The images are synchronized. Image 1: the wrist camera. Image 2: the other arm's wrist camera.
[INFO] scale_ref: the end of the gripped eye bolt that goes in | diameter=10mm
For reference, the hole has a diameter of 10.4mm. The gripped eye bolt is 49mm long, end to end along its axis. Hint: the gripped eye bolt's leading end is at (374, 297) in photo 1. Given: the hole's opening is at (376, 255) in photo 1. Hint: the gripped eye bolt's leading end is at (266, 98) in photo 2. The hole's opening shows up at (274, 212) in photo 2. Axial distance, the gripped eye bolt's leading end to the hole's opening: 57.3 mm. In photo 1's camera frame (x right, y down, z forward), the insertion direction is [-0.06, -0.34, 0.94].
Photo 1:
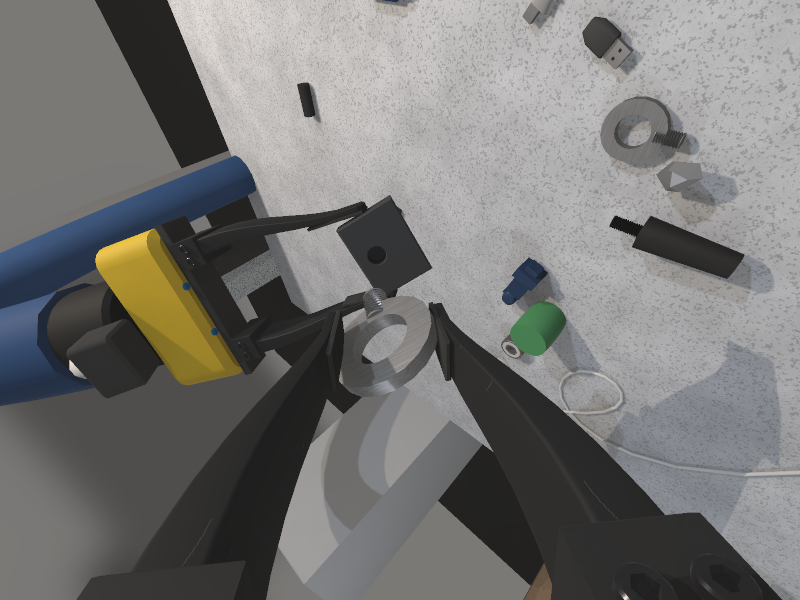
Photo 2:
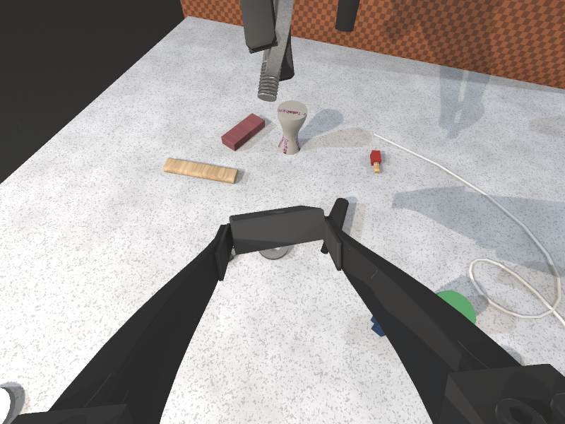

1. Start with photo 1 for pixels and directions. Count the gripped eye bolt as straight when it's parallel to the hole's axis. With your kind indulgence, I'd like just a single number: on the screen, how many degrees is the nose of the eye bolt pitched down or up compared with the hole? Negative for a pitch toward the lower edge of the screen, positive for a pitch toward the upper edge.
+14.9°
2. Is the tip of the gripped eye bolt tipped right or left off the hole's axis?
Left
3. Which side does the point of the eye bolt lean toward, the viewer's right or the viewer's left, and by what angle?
The viewer's left, 5.6°
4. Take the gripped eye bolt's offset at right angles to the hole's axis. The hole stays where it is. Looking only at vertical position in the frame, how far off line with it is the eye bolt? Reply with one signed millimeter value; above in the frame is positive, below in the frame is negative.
-5 mm
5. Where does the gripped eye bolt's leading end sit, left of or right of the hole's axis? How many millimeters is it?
1 mm left
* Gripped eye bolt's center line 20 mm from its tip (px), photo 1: (380, 326)
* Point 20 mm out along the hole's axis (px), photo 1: (377, 264)
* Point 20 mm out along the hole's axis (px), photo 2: (269, 174)
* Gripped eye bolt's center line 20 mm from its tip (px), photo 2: (272, 56)
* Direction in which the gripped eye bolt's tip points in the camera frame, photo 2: [-0.15, 0.98, 0.08]
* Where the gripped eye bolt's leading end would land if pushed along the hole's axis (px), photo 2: (281, 212)
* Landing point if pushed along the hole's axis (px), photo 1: (374, 263)
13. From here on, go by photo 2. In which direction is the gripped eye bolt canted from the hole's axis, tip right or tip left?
Left
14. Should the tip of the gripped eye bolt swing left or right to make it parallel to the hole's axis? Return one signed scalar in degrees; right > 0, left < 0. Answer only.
16.0
